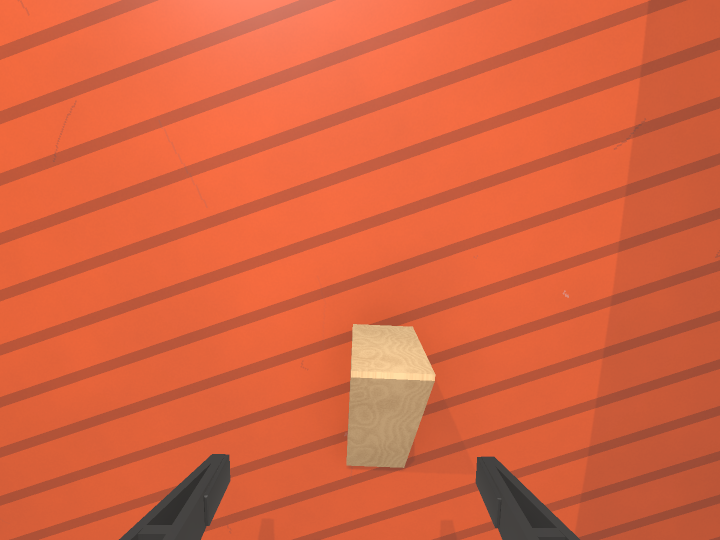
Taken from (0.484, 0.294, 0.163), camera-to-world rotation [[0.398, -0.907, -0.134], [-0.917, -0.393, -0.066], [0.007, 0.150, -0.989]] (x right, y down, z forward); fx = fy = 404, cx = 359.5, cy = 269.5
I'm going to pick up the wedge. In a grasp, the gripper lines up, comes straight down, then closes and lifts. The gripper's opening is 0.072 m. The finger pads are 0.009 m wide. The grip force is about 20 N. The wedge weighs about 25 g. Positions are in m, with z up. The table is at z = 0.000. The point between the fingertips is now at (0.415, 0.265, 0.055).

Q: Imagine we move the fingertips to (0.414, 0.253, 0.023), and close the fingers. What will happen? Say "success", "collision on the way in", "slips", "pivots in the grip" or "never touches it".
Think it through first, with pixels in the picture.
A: Open fingertips: (287, 426) and (479, 427)
Their height above the table: 0.023 m
Way in: clear.
The fingers overlap it by 0.007 m from their tips.
Width at the pads: 0.024 m
Once gripped, the pads press on it head-on.
Weight: about 25 g
Center of mass: (382, 393), 0.010 m horizontally from the middle of where it's gripped
The pads can hold that.
Answer: success
